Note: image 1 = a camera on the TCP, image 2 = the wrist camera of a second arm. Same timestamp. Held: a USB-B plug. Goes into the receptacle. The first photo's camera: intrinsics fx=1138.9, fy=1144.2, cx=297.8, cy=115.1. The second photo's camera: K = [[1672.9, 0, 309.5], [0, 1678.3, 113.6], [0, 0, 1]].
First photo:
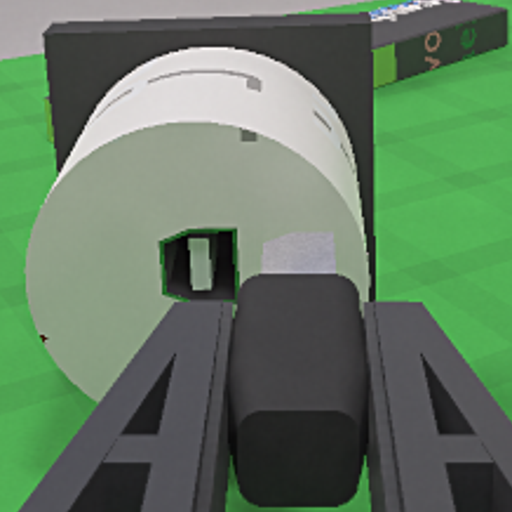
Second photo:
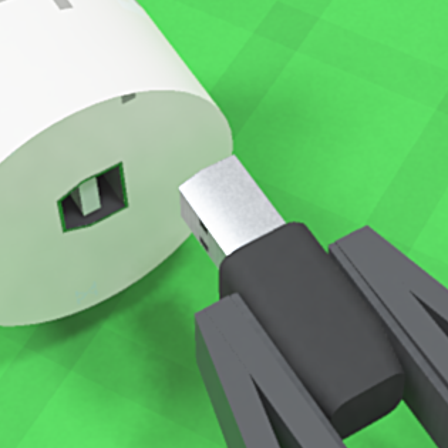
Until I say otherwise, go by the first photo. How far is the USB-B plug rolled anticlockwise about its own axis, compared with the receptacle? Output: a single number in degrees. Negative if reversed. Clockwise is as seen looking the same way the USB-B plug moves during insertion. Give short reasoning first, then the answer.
Across its tip, its midline runs from (263, 266) to (332, 266)
Matched to the receptacle, that would run from (263, 267) to (332, 265)
So it's rolled about 2° clockwise
So: -2
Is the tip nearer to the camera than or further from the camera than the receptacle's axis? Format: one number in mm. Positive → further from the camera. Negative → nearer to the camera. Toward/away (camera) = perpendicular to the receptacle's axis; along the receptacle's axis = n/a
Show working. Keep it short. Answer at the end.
The first photo: tip at (298, 266), receptacle at (199, 267)
The second photo: tip at (206, 187), receptacle at (92, 200)
Let g be the gap along the axis, d the offset away from the first photo's camera, and s the offset to the right in the first photo
s ≈ 10.7 mm
In the first photo it looks -1.9 mm out along the axis: 0.44 g + 0.89 d - 0.08 s = -1.9
In the second photo it looks 6.1 mm out along the axis: 0.84 g + 0.51 d + 0.2 s = 6.1
Solving: g = 7.8 mm, d = -5.0 mm
So: -5.0
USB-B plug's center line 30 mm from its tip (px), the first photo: (298, 431)
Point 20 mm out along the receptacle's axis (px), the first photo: (182, 358)
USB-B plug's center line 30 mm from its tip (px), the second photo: (347, 381)
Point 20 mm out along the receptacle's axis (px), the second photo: (176, 325)
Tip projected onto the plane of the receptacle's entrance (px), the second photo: (173, 142)
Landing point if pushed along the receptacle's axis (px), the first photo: (298, 236)
